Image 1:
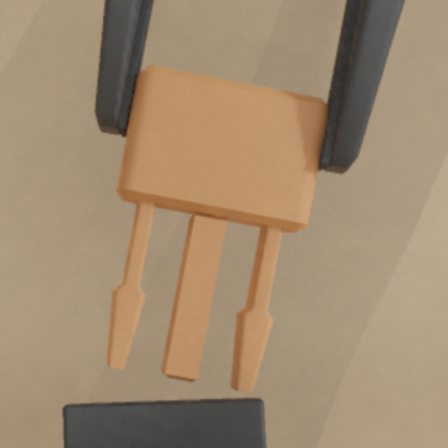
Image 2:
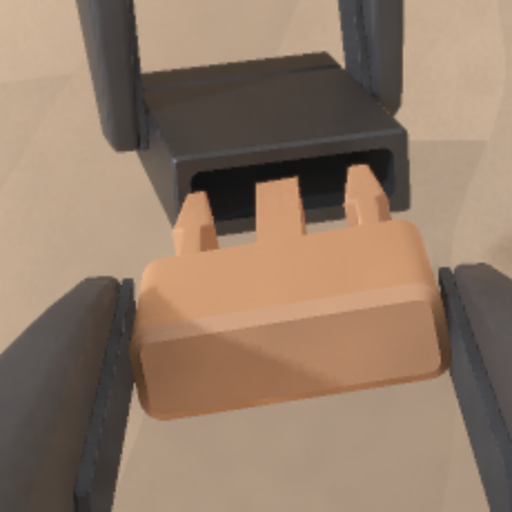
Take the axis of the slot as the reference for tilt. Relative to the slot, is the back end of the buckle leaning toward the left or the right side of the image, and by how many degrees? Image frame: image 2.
Toward the left side, 13 degrees

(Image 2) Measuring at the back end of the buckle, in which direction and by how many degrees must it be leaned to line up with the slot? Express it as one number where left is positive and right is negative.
-13°

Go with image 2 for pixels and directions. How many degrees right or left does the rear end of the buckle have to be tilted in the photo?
13° right.

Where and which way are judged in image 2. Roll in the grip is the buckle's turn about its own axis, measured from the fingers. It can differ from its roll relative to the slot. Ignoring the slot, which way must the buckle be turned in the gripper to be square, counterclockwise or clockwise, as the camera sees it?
It must be turned clockwise in the gripper.

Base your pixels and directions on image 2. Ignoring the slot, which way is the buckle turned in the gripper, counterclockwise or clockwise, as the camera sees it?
It's turned counterclockwise in the gripper.

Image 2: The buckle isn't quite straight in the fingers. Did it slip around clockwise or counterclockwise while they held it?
It slipped around counterclockwise, 8 degrees.

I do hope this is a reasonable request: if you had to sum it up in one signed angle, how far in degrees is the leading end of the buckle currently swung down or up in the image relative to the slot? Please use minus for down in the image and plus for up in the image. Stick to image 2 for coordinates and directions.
-4°

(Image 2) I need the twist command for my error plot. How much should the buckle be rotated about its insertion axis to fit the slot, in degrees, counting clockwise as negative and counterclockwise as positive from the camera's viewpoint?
-7°

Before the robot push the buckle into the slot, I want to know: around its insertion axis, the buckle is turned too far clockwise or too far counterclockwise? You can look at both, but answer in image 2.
Too far counterclockwise

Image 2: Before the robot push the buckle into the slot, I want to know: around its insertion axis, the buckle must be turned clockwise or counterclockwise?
Clockwise

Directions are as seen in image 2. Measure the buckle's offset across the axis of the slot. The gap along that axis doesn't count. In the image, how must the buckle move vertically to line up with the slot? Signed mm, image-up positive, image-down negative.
+1 mm

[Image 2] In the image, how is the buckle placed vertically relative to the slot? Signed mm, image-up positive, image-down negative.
-1 mm

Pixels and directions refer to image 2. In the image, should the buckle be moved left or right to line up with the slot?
Right
